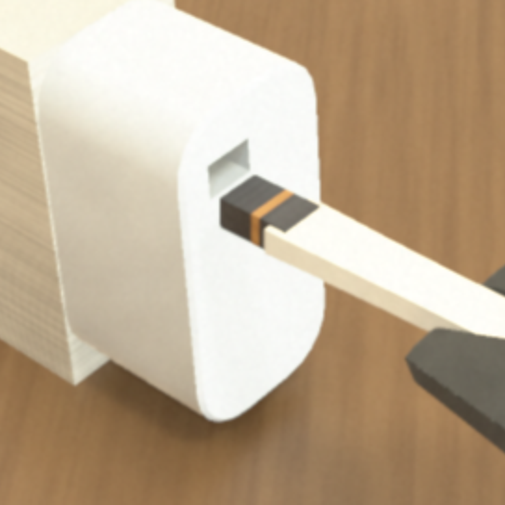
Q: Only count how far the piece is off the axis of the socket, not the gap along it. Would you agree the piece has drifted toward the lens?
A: Yes
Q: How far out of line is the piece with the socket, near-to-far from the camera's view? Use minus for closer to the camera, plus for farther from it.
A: -4 mm
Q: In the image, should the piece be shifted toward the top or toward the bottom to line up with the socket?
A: Toward the top
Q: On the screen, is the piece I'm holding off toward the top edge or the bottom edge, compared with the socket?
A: bottom
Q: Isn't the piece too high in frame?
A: No
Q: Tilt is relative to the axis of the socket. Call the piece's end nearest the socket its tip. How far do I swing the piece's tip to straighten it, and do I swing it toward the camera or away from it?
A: 2.4°, away from the camera
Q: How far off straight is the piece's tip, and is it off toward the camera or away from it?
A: 2.4°, toward the camera
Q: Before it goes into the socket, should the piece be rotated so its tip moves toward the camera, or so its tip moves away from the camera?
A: It should be rotated so its tip moves away from the camera.
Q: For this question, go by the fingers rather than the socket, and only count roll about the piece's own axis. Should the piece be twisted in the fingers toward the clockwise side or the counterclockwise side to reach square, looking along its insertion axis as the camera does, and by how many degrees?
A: the counterclockwise side, 8.5 degrees
